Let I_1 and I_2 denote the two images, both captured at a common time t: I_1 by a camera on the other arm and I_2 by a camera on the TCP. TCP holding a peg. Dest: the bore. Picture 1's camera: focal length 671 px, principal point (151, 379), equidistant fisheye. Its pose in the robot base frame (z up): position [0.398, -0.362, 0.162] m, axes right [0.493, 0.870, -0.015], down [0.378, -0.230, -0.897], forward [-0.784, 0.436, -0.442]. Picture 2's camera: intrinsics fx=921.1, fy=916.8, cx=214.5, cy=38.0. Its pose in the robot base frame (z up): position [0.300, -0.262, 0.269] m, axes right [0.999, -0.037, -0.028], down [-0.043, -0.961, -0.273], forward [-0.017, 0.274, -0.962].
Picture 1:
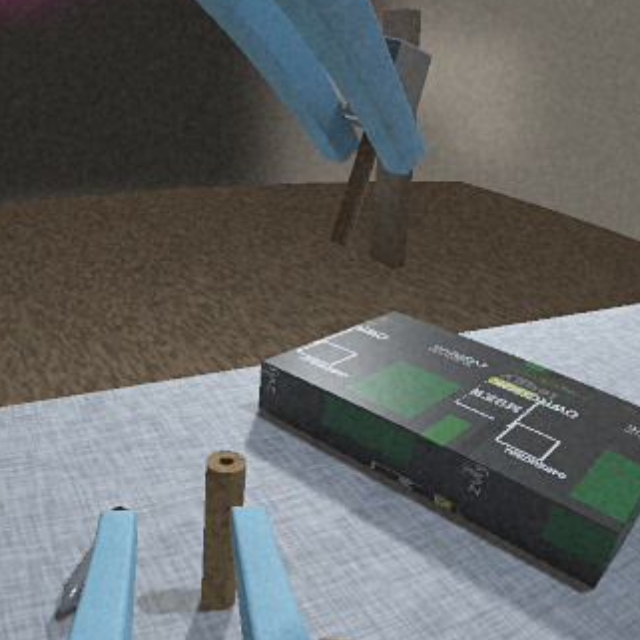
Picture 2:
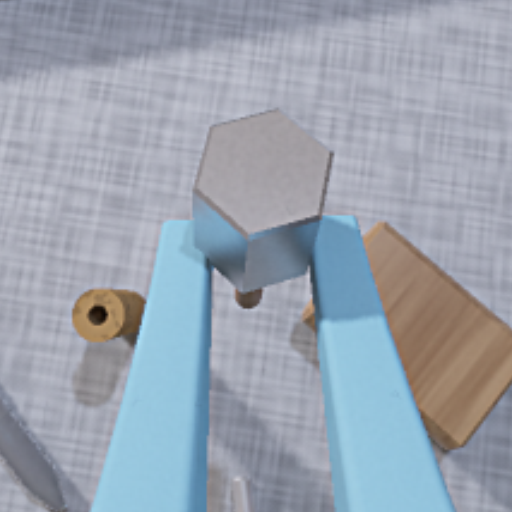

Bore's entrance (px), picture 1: (226, 461)
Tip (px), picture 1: (338, 243)
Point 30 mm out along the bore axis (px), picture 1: (230, 367)
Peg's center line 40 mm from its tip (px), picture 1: (392, 65)
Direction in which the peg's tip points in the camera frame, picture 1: [-0.26, 0.91, 0.33]
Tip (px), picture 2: (248, 295)
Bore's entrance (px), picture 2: (97, 315)
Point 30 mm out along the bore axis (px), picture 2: (74, 317)
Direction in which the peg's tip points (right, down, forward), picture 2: [-0.01, 0.54, 0.84]
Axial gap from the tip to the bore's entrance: 71.3 mm
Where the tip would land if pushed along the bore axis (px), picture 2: (246, 296)
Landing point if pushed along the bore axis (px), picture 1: (308, 517)
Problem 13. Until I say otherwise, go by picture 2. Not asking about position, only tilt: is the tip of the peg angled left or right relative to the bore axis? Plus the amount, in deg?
Left, 2°
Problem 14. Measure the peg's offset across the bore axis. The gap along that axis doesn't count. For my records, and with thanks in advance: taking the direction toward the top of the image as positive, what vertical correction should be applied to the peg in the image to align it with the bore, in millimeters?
-4.0 mm
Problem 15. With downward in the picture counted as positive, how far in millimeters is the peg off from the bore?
-4.0 mm
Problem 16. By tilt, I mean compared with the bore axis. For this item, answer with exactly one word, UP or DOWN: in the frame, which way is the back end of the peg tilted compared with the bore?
UP
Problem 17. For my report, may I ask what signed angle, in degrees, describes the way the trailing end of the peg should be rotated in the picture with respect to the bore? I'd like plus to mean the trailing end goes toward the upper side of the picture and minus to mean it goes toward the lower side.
-17°
